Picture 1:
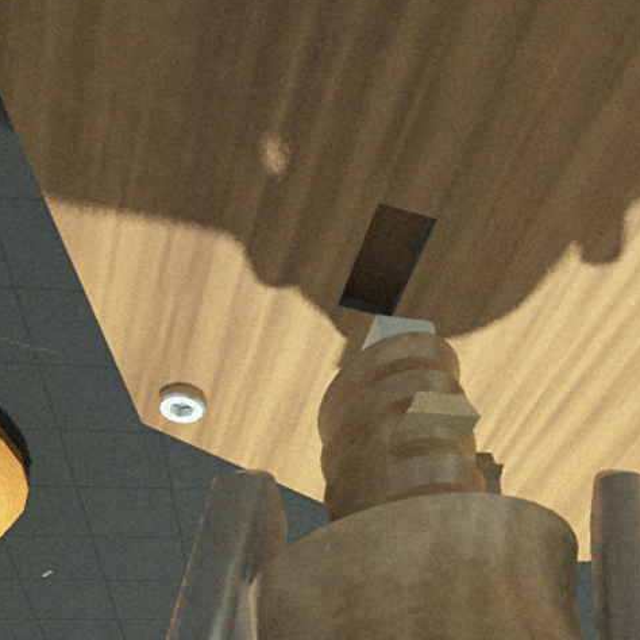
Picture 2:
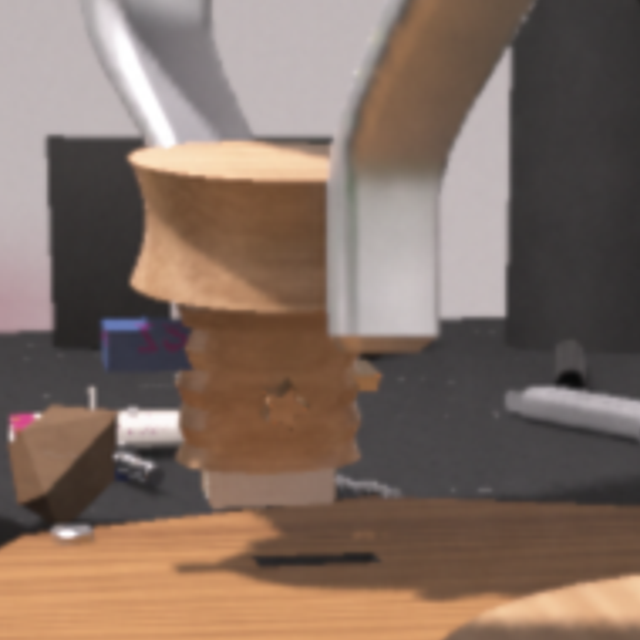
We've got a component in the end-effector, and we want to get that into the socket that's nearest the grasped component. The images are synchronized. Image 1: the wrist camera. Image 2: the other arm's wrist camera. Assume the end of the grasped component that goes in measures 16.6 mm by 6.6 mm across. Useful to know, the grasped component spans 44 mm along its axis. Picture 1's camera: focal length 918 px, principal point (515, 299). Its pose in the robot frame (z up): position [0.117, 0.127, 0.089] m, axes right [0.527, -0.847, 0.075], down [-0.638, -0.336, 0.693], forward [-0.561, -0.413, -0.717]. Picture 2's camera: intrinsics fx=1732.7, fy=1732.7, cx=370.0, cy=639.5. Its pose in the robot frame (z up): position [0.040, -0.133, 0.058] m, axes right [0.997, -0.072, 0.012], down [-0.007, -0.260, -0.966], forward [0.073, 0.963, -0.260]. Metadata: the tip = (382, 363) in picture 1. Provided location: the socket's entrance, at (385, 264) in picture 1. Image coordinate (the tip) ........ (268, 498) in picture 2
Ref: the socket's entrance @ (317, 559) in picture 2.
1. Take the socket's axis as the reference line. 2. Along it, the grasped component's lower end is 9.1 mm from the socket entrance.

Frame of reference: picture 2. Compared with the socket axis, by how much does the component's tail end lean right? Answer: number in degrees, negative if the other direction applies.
1

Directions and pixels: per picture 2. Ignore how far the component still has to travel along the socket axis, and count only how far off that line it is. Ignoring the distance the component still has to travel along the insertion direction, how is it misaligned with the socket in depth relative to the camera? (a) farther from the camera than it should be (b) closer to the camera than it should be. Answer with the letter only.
b

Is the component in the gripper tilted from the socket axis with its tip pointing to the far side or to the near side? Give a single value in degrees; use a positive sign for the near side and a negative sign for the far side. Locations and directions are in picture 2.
-8

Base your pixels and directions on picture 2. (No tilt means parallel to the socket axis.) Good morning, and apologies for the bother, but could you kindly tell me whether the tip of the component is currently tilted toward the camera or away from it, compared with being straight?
Away

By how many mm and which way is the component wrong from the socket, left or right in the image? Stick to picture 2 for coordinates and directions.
6.5 mm left

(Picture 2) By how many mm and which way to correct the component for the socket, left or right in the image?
6.5 mm right

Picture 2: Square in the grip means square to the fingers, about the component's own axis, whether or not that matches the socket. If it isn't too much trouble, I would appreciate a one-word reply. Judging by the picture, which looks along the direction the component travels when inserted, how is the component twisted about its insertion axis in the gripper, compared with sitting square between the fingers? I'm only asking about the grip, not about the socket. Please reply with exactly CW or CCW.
CW

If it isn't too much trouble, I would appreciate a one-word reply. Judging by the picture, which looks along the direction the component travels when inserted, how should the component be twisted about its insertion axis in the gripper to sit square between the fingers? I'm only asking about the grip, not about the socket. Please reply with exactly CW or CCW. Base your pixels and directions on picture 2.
CCW
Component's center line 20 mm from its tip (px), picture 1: (404, 513)
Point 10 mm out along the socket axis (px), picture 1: (382, 324)
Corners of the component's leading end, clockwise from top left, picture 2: (205, 492), (321, 488), (331, 503), (212, 508)
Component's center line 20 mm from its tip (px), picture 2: (270, 349)
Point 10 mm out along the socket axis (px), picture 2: (317, 486)
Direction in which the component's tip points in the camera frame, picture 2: [-0.04, 0.92, 0.40]
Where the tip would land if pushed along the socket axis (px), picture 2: (268, 565)
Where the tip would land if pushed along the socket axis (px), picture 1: (384, 308)

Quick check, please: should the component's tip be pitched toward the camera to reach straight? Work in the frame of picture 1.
No
